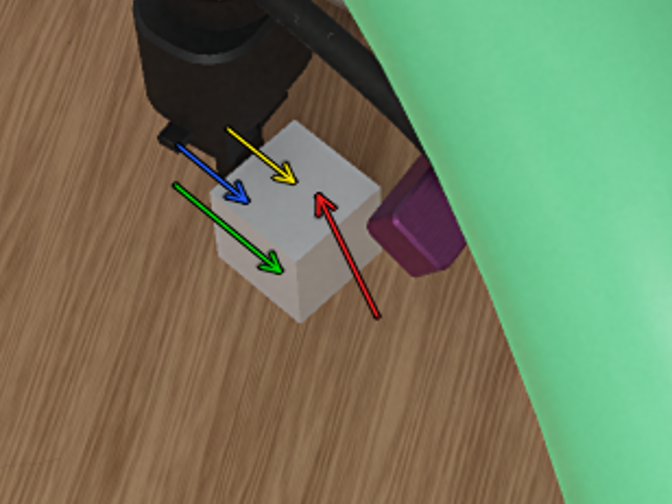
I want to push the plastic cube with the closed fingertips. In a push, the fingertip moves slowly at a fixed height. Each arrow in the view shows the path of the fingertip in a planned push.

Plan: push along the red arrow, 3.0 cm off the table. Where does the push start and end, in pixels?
From (377, 316) to (318, 195)

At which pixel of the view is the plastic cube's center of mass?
(297, 222)

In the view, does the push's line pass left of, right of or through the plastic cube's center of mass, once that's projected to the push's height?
Right of it

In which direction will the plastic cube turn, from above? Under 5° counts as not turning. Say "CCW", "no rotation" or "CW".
CCW
